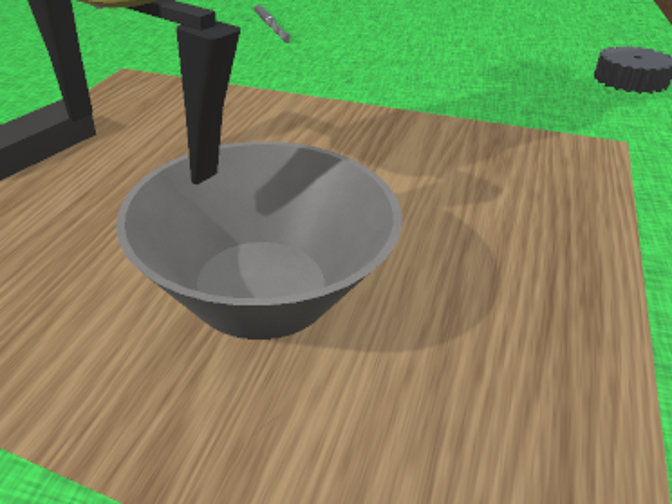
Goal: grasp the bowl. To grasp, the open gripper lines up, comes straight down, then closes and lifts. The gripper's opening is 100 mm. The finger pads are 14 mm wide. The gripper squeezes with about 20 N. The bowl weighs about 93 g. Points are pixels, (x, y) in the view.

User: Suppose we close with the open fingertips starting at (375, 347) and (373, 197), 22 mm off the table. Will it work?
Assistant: No.
